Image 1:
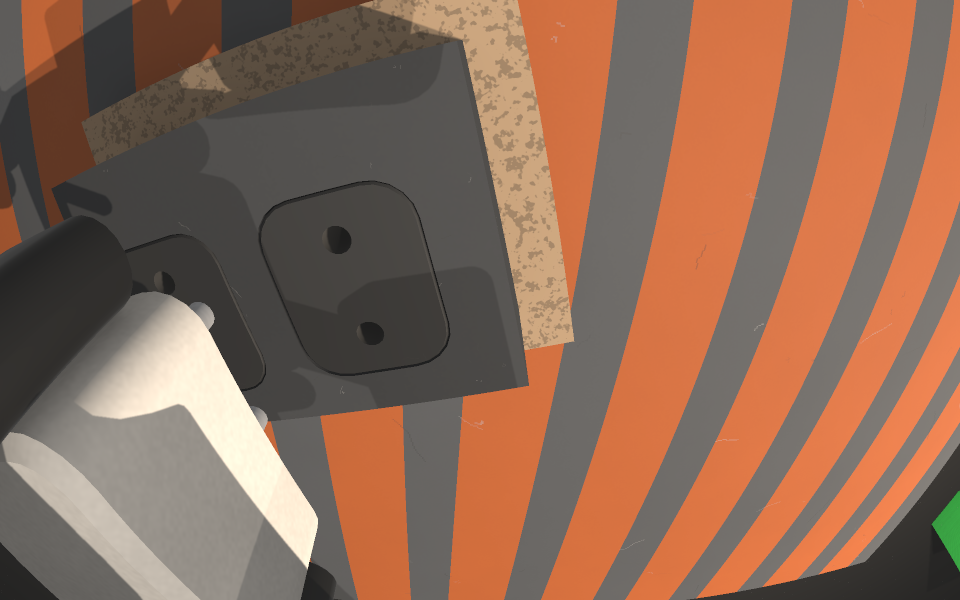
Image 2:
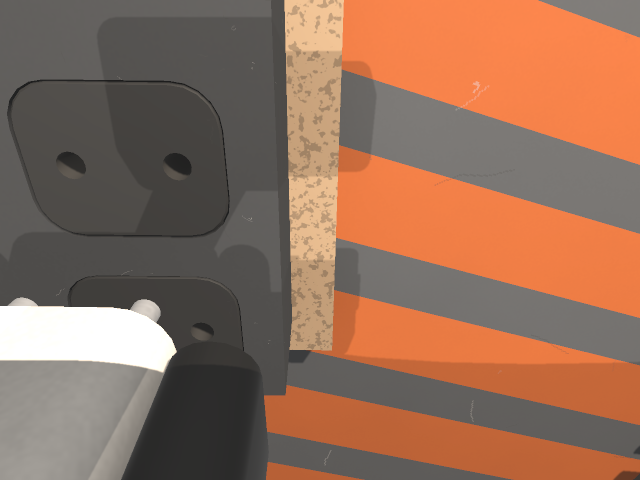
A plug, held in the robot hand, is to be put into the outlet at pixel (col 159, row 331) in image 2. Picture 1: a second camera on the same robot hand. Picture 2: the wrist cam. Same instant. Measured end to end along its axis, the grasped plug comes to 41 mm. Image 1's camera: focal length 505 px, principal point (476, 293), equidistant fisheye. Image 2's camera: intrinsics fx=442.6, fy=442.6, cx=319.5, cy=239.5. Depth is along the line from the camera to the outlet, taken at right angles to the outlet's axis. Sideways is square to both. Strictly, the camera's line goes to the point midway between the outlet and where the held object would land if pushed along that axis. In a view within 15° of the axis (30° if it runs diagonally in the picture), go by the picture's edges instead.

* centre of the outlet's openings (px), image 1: (184, 323)
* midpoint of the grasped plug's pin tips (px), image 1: (229, 366)
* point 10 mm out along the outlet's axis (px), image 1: (161, 352)
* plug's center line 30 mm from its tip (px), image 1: (142, 520)
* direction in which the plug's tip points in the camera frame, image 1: [-0.02, -0.46, 0.89]
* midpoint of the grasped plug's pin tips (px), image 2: (87, 308)
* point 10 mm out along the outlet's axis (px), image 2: (143, 364)
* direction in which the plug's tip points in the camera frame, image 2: [0.02, -0.46, 0.89]
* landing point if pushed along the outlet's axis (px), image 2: (135, 243)
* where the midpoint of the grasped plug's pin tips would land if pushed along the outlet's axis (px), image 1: (272, 299)

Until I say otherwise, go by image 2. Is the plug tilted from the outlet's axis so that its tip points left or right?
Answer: right

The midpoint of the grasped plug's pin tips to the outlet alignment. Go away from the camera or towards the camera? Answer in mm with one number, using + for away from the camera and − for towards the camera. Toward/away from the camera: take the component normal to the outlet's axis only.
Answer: 18

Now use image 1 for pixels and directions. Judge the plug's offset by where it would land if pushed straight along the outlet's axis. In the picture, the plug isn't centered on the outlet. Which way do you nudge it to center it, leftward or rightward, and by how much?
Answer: Leftward, 11 mm

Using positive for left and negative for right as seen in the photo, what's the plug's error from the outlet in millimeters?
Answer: -11 mm
